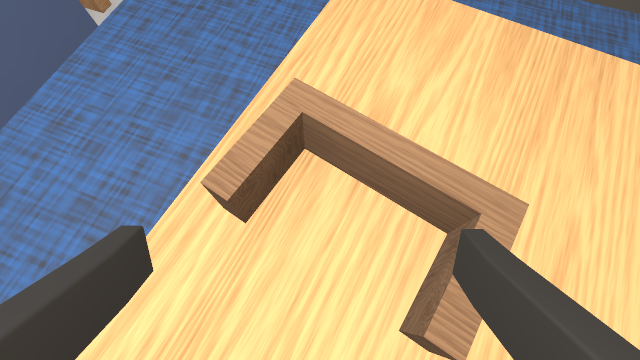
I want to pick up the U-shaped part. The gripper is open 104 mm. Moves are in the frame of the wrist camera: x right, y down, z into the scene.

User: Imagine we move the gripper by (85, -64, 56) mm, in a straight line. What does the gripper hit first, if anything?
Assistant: The U-shaped part

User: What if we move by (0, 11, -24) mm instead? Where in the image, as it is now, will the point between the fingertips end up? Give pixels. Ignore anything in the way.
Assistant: (297, 315)

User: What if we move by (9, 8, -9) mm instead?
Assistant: (330, 284)

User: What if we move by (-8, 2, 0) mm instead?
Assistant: (280, 256)

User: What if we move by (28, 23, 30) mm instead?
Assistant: (371, 286)

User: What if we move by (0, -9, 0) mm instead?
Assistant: (303, 224)

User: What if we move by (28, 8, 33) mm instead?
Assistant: (370, 250)

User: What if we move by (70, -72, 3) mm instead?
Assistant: (506, 42)
